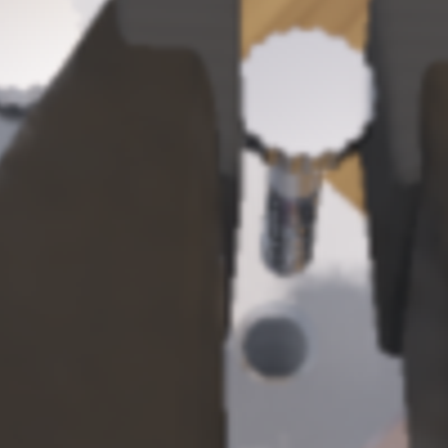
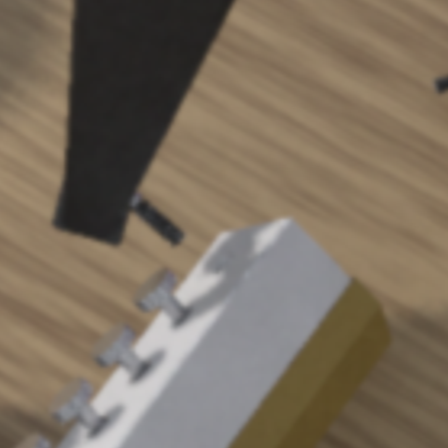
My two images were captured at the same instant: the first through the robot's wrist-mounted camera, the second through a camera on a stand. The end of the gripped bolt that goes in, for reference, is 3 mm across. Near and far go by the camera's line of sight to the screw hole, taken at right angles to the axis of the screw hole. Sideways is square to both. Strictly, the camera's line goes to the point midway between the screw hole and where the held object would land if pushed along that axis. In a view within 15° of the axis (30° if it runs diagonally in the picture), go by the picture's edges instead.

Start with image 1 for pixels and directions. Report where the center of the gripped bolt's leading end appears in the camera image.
[286, 253]
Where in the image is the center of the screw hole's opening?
[276, 342]
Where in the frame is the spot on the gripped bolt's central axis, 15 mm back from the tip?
[302, 111]
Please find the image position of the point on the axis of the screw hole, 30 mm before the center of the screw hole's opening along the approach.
[327, 91]
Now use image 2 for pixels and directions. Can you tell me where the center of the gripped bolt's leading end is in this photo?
[179, 240]
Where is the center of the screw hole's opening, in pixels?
[222, 263]
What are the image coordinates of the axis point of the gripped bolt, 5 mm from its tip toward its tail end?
[153, 218]
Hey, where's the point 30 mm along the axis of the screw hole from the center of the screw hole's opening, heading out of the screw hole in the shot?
[76, 117]
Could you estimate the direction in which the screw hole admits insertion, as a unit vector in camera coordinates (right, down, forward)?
[0.61, 0.61, 0.51]
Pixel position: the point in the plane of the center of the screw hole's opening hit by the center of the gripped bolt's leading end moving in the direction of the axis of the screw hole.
[210, 272]
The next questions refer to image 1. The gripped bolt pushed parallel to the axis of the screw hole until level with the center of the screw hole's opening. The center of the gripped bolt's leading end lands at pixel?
[276, 303]
